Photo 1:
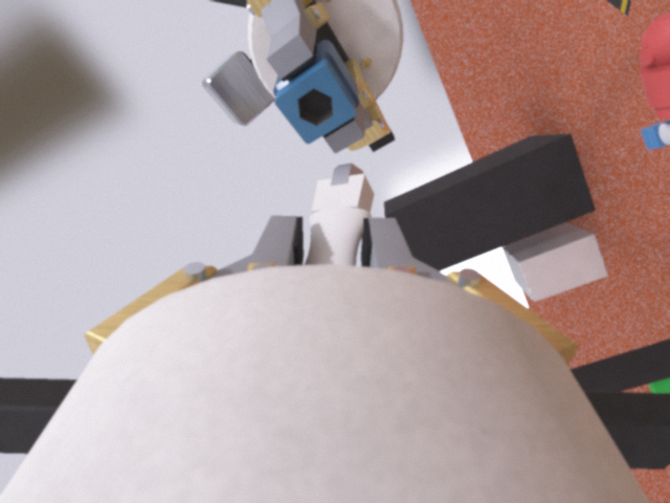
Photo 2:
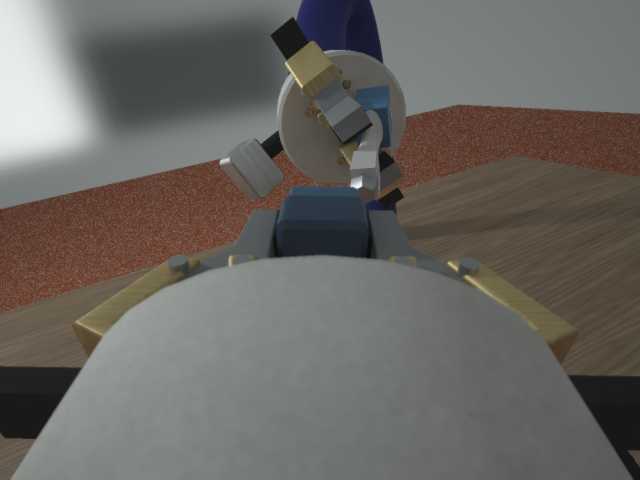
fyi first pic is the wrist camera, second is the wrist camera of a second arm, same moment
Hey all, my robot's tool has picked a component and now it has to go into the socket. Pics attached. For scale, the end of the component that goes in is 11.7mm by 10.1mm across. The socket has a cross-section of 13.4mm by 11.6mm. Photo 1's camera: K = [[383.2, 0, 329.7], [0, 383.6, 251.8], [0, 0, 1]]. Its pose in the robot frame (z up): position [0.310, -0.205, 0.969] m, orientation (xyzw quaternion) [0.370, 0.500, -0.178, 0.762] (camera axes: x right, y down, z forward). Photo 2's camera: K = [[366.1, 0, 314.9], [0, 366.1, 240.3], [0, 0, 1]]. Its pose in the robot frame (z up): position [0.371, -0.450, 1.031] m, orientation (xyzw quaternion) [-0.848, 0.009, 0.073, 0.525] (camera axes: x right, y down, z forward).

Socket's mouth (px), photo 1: (315, 108)
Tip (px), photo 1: (349, 172)
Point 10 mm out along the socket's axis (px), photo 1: (314, 120)
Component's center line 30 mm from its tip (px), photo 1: (332, 250)
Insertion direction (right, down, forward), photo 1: [0.02, -0.71, 0.71]
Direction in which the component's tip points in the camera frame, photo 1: [0.19, -0.86, 0.48]
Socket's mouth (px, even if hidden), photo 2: (323, 218)
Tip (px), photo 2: (363, 195)
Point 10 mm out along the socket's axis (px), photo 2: (324, 204)
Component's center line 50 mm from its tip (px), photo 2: (372, 121)
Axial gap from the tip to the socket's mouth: 26 mm
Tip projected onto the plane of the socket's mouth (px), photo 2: (368, 231)
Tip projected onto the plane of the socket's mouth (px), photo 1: (348, 133)
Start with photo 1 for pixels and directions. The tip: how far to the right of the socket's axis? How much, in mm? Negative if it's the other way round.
12
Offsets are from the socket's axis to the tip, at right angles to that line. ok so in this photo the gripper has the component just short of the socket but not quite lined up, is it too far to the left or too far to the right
too far to the right
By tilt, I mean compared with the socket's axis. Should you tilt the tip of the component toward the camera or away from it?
away
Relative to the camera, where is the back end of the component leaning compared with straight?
Away from the camera
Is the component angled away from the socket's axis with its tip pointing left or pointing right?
Right
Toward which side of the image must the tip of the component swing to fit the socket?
Left
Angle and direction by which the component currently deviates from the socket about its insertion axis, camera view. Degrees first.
11.3° clockwise
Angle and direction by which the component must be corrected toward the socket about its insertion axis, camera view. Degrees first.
11.3° counterclockwise
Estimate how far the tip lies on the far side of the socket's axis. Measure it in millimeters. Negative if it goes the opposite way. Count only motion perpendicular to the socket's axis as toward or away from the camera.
9
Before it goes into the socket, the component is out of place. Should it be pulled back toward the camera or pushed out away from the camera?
Pulled back
